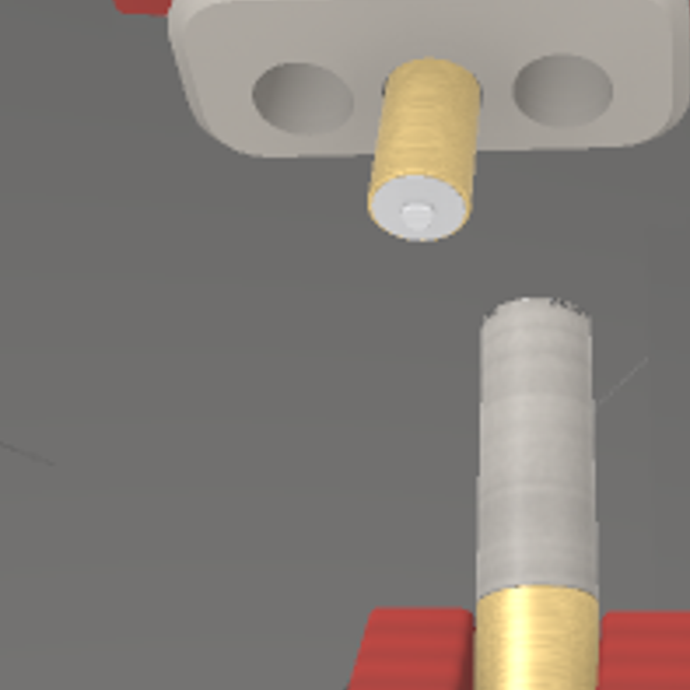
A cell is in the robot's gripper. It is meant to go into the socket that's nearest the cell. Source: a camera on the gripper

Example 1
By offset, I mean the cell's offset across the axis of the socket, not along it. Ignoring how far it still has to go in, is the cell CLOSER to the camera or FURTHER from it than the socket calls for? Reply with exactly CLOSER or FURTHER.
FURTHER
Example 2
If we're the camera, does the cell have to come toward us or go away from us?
toward us
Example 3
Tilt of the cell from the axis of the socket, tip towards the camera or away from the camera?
Towards
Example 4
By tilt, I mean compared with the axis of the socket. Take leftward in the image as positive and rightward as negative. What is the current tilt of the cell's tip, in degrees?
2°
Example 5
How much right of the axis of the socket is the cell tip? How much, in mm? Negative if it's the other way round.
-1.9
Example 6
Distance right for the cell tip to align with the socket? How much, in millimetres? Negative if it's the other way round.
+1.9
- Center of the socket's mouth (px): (562, 91)
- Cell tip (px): (536, 320)
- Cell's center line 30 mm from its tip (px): (537, 646)
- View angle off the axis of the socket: 43°
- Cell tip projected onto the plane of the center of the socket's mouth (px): (544, 119)
